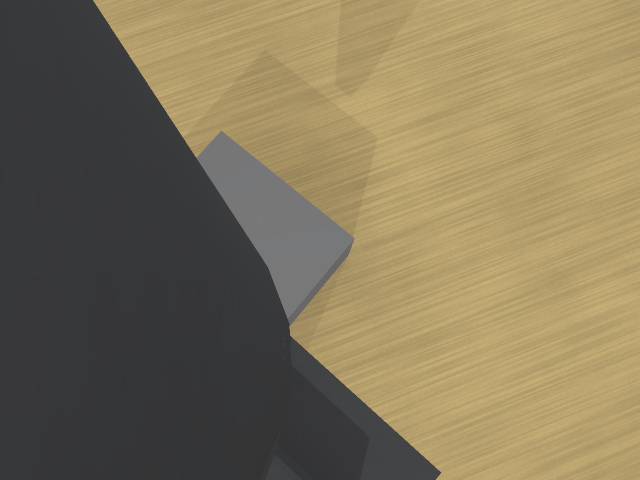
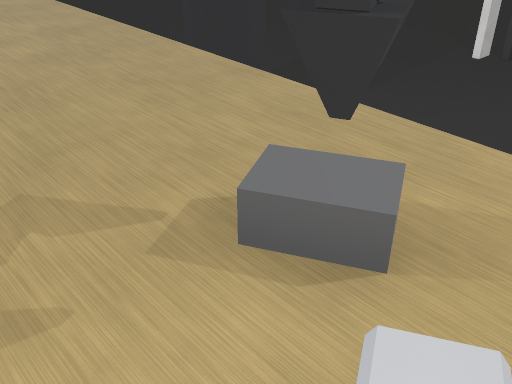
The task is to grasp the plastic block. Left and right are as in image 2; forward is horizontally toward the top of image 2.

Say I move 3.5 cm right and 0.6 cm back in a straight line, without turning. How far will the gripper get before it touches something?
All the way
